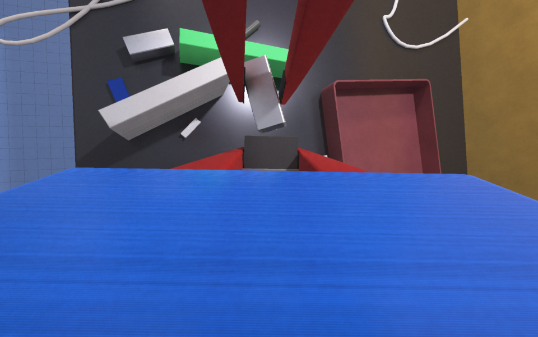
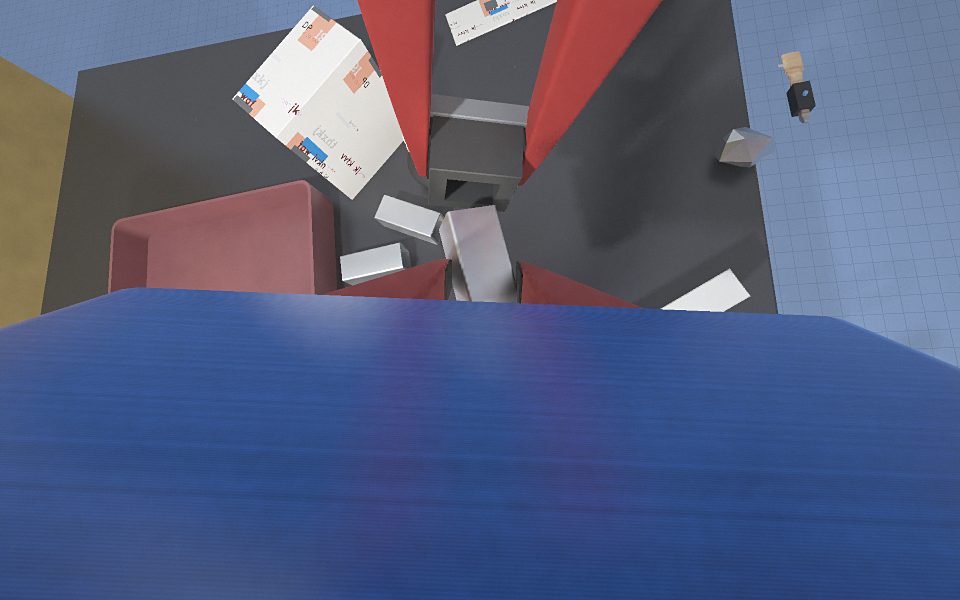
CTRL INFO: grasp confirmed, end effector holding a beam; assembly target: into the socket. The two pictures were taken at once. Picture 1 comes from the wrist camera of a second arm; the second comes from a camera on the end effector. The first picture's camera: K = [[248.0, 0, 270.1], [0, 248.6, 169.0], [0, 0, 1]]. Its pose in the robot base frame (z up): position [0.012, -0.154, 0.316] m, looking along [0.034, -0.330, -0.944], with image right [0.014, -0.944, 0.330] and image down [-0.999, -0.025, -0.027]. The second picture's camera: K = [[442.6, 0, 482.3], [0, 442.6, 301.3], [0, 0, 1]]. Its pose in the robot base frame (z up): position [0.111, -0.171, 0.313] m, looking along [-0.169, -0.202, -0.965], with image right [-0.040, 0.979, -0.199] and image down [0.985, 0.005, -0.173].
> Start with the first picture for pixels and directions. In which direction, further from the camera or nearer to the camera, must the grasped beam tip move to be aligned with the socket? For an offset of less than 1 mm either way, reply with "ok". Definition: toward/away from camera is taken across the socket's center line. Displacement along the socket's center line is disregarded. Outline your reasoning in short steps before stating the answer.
The first picture: tip at [272, 128], socket at [271, 139]
The second picture: tip at [466, 218], socket at [471, 192]
Let g be the gap along the axis, d the offset away from the first picture's camera, and s the offset to the right in the first picture
s ≈ 1.1 mm
In the first picture it looks 8.4 mm out along the axis: 0.99 g - 0.14 d = 8.4
In the second picture it looks 10.0 mm out along the axis: 0.91 g + 0.4 d - 0.04 s = 10.0
Solving: g = 9.1 mm, d = 4.4 mm
Answer: nearer
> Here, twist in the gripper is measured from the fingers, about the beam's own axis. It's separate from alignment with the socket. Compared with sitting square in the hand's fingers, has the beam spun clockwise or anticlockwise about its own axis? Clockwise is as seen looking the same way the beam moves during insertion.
clockwise
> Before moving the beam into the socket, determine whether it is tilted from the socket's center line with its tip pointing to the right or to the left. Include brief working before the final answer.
Tip at [272, 128]
30 mm back along its center line: [261, 88]
If it were straight, that would be at [273, 87]
The difference has a component of 11.9 px to the left
At about 1.38 px/mm, that's 11.9 / 1.38 = 8.6 mm
Its rear end leans asin(8.6 / 30) = 17° that way, so its tip points to the right
Answer: right
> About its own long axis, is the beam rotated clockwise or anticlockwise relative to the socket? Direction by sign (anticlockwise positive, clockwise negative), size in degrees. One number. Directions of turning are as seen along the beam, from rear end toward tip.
-7
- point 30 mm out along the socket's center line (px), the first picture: [271, 97]
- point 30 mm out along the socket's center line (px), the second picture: [467, 265]
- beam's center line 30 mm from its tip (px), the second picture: [484, 289]
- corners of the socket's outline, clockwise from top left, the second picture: [447, 179], [500, 184], [492, 205], [444, 200]
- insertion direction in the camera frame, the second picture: [0.04, -0.98, 0.18]
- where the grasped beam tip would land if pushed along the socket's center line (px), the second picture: [467, 196]
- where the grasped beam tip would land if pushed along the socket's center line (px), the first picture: [272, 140]
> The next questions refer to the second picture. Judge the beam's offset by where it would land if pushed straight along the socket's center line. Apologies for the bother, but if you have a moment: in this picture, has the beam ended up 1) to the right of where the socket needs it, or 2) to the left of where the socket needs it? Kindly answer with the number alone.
2
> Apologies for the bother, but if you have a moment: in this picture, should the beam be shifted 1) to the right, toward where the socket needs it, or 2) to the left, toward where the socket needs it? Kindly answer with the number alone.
1
